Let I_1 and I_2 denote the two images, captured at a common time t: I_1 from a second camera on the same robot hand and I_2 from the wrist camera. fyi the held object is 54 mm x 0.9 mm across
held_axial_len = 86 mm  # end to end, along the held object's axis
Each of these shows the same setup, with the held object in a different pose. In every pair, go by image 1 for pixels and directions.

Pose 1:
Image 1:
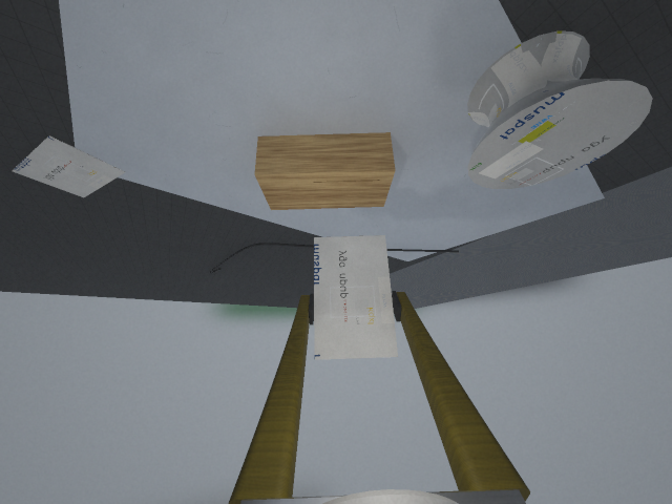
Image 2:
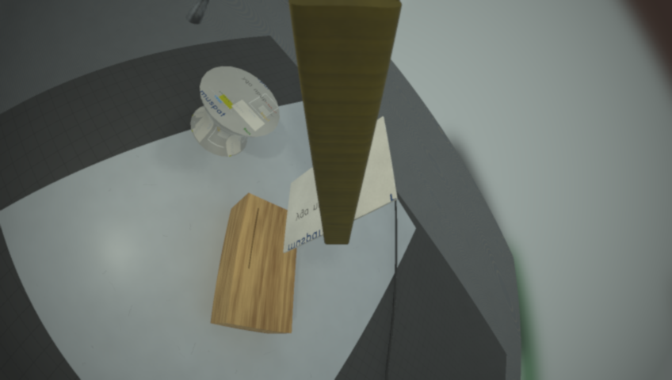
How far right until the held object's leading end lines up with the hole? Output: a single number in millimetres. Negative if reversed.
0.0
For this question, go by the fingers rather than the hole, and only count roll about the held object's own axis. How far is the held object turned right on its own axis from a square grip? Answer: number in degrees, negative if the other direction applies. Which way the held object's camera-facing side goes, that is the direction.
0
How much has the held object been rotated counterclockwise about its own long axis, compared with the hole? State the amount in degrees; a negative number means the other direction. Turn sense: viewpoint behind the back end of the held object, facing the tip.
0
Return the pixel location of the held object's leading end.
x=349, y=236
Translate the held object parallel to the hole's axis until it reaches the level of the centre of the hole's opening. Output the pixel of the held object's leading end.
x=346, y=181

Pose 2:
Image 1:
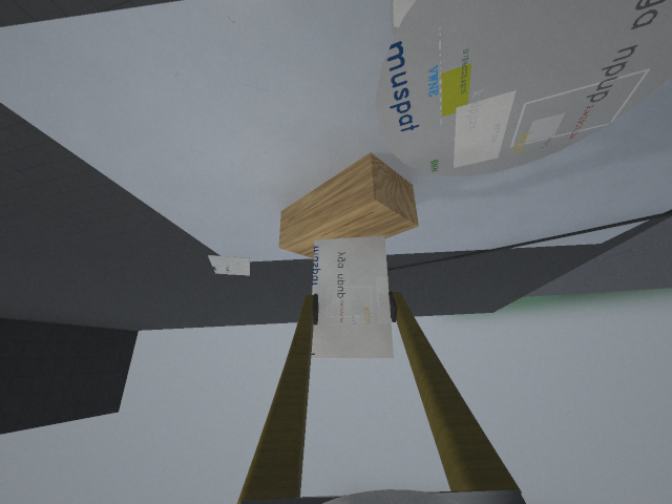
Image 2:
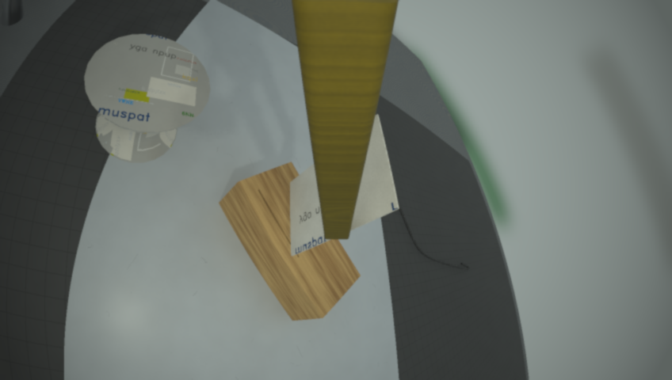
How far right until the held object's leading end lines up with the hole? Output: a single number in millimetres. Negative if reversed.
-2.9
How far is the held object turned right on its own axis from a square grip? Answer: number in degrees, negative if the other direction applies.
-8
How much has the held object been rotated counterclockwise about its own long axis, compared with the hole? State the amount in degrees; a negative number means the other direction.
-37
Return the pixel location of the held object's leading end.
x=349, y=237
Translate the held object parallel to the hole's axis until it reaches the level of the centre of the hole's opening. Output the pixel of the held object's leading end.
x=348, y=227
